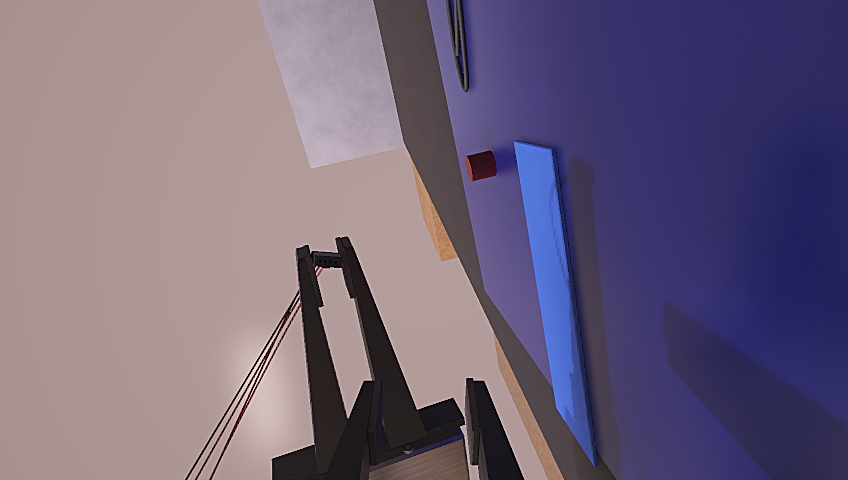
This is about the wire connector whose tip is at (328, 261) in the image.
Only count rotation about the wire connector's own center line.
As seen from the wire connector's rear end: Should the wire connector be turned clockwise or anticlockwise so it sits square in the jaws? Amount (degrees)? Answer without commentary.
Clockwise, 18.3 degrees
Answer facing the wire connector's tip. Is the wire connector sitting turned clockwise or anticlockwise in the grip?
Clockwise
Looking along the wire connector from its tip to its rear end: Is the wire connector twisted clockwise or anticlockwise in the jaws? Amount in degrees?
Clockwise, 18.3 degrees
